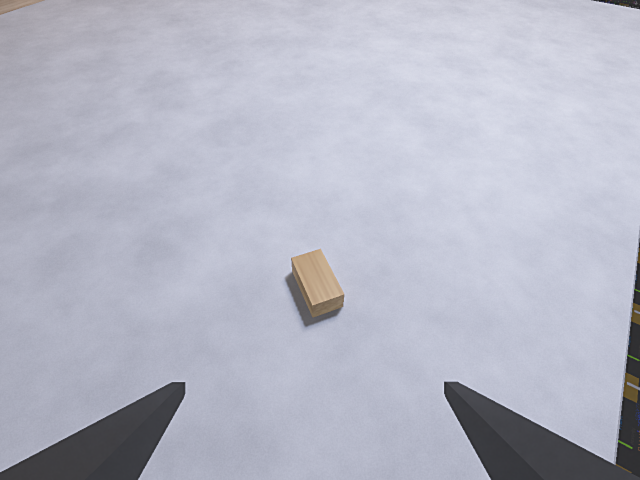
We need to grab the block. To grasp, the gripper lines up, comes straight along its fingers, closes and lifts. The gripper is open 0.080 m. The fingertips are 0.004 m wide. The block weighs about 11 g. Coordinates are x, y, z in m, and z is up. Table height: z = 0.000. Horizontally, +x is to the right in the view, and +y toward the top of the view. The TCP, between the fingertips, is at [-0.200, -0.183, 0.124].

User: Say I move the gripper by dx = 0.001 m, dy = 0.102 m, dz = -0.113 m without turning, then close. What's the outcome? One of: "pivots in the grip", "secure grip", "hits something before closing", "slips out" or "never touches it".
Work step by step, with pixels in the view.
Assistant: Open fingertips: [261, 297] and [374, 297]
Their height above the table: 0.011 m
Way in: clear.
The fingers overlap it by 0.011 m from their tips.
Width at the pads: 0.025 m
Once gripped, the pads press on it about 10° from head-on.
Weight: about 11 g
Center of mass: [316, 281]
The pads can hold that.
Answer: secure grip
